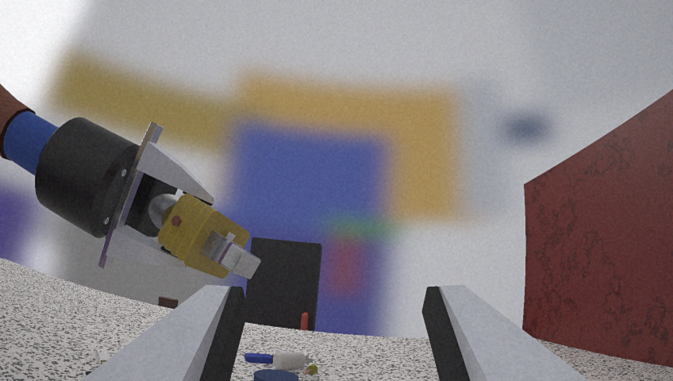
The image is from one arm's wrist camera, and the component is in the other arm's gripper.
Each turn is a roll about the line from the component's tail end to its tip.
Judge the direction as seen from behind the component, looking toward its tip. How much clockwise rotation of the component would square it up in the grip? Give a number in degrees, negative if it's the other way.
13.2
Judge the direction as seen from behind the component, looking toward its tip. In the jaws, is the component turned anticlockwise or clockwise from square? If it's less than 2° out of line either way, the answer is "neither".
Anticlockwise
